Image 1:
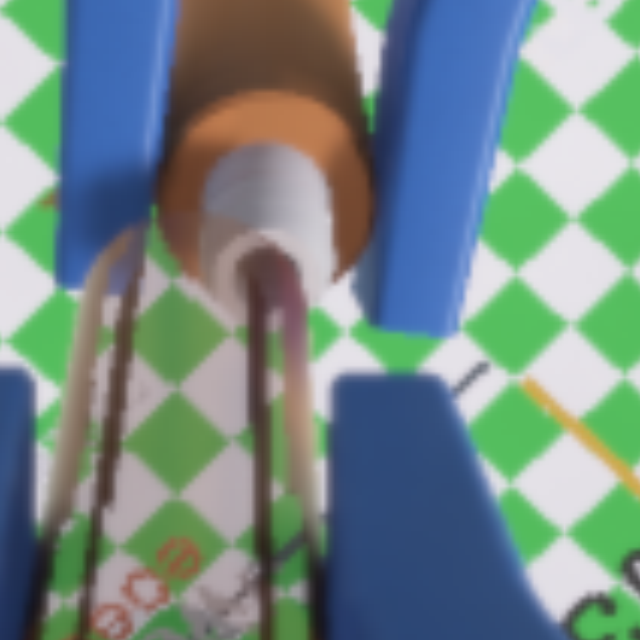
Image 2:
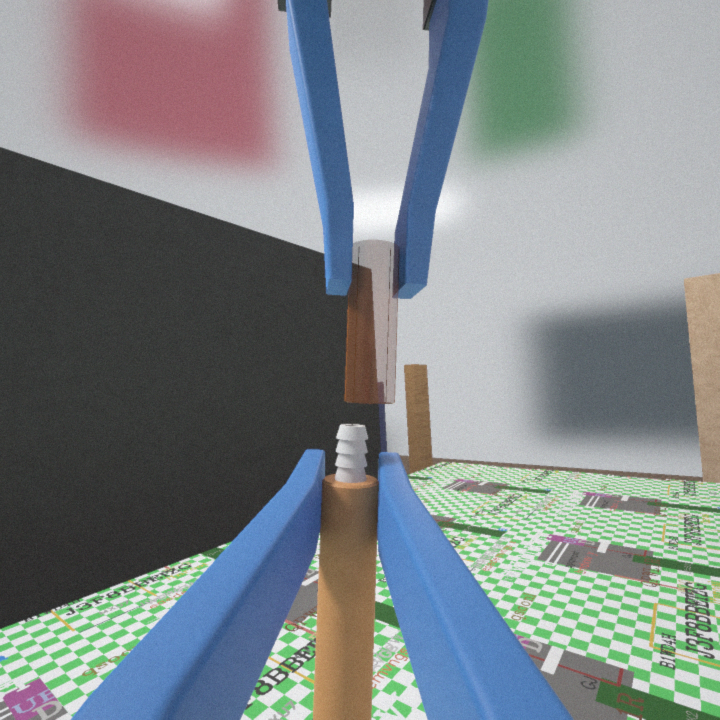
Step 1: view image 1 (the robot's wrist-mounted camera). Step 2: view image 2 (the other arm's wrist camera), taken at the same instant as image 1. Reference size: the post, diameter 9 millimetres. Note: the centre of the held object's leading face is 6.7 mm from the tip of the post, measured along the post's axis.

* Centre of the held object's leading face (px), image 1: [192, 319]
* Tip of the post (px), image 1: [267, 280]
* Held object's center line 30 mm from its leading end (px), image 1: [180, 545]
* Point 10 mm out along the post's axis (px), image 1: [268, 340]
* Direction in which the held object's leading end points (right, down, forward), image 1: [0.02, -0.19, 0.98]
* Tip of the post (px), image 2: [352, 425]
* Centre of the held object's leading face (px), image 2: [369, 402]
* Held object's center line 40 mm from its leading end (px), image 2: [374, 264]
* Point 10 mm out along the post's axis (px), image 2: [353, 390]
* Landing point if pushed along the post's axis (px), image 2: [368, 425]
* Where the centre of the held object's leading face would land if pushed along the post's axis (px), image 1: [195, 280]
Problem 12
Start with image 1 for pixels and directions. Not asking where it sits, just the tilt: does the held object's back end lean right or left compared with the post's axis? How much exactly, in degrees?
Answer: 0°
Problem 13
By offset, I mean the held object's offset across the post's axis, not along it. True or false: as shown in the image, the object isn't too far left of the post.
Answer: False
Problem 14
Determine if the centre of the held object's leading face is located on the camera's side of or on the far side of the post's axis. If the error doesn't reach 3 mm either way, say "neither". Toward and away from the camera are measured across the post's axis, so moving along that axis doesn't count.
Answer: neither
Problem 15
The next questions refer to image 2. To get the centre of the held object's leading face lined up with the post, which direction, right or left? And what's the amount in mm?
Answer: Left, 4.6 mm
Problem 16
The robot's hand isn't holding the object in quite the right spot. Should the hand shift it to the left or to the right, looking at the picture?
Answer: It should shift it to the left.
